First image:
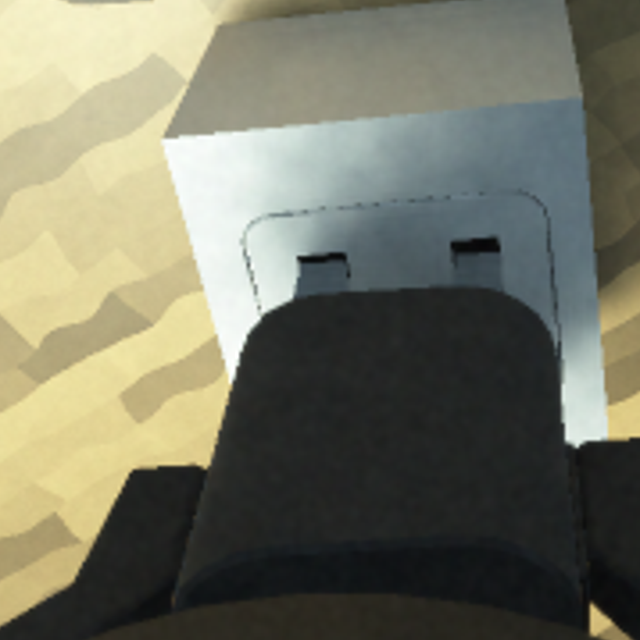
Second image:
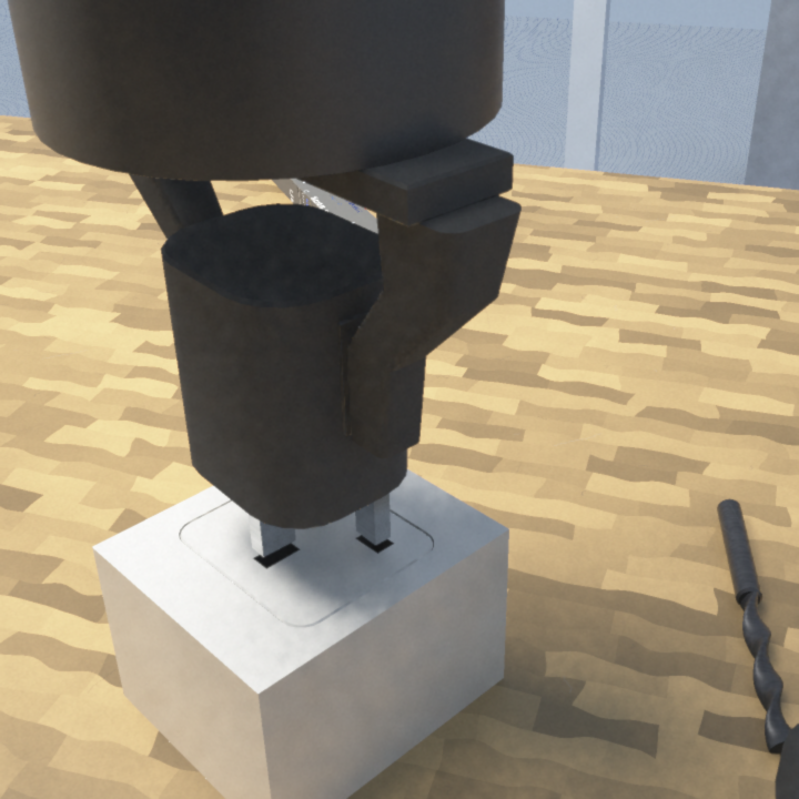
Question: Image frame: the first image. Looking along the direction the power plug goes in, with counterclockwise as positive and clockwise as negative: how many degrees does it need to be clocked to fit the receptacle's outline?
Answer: 3°
